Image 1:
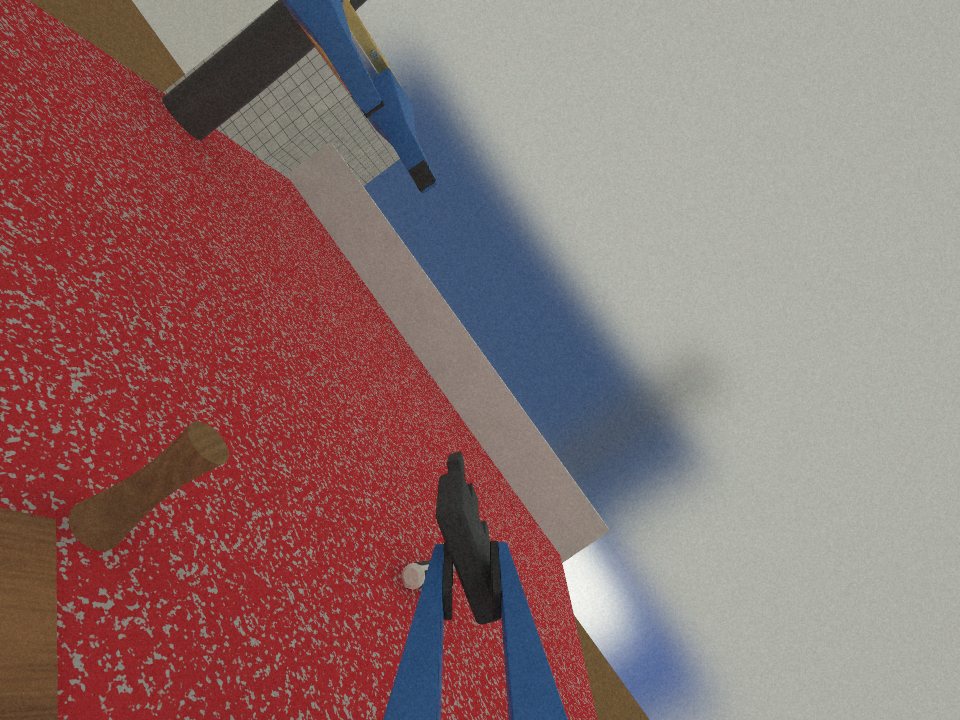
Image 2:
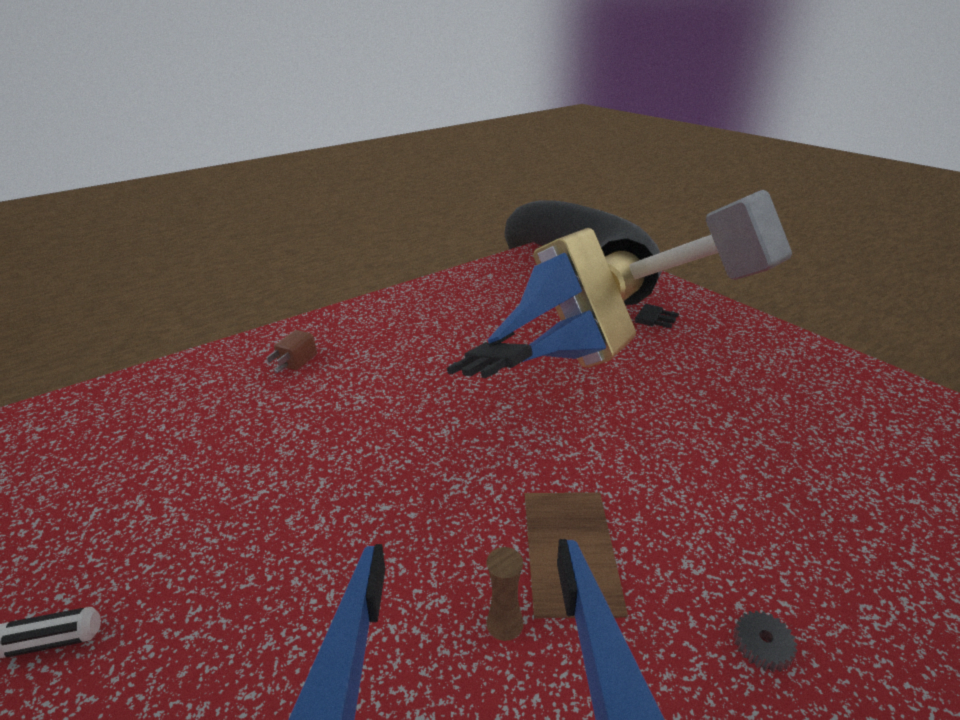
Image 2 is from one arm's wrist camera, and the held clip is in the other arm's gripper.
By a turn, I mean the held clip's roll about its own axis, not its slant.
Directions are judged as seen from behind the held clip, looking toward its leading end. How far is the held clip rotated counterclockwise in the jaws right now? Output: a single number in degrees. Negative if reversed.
17
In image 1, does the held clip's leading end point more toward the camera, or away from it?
Away
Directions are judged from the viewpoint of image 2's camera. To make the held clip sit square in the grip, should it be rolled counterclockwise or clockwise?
Counterclockwise
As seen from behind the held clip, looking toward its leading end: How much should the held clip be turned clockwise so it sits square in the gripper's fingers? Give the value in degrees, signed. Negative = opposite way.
17
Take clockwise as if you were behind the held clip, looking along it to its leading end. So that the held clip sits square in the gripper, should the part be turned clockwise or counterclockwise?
Clockwise
